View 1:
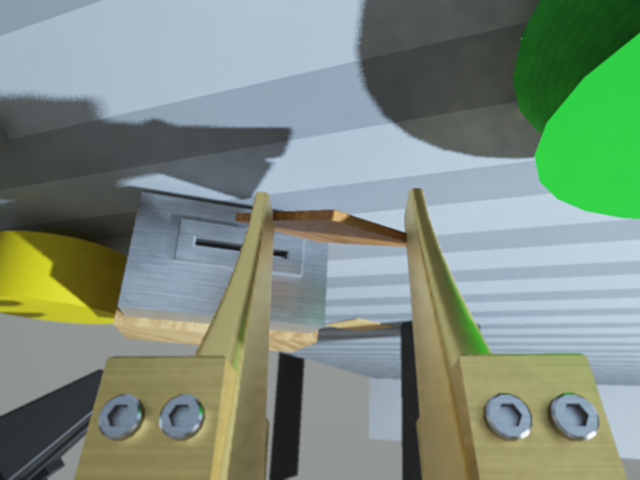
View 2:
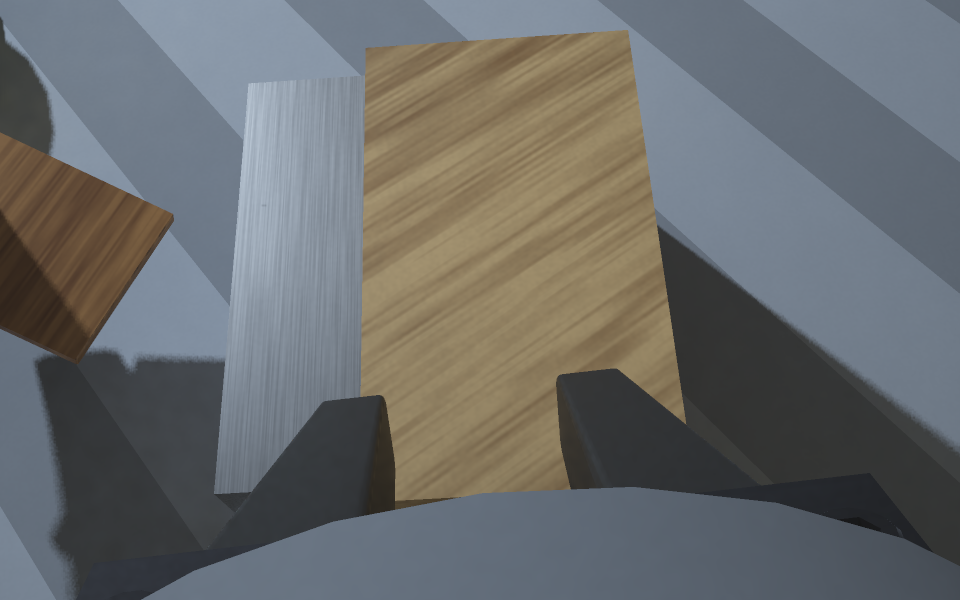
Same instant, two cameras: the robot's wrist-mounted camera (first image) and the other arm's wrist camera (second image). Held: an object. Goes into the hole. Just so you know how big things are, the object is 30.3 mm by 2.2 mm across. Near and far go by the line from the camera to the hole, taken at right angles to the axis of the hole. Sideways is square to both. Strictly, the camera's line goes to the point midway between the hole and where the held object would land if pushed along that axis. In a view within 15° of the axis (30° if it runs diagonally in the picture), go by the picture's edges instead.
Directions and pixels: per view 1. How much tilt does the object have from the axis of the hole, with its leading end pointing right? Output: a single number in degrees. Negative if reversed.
-28
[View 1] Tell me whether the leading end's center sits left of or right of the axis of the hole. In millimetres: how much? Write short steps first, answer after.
Leading end at (280, 228), hole at (242, 247)
Gap along the axis ≈ 22.2 mm
Pushed straight in, it lands at (267, 251)
Its miss has a component of 23.3 px right
Scale that way ≈ 3.01 px/mm
Offset = 23.3 / 3.01 = 7.7 mm
Answer: 7.7 mm right
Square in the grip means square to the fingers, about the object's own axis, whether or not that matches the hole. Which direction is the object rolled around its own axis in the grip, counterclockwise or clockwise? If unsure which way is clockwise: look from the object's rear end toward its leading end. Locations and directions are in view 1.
Clockwise
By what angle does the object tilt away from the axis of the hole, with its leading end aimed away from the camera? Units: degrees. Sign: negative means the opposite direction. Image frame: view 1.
7
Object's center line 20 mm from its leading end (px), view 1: (324, 229)
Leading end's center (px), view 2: (127, 286)
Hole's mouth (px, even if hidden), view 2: (256, 323)
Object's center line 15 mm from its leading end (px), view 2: (45, 248)
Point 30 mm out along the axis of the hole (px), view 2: (75, 334)
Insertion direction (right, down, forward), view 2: [1.00, -0.06, -0.03]
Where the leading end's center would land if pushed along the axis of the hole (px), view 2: (259, 278)
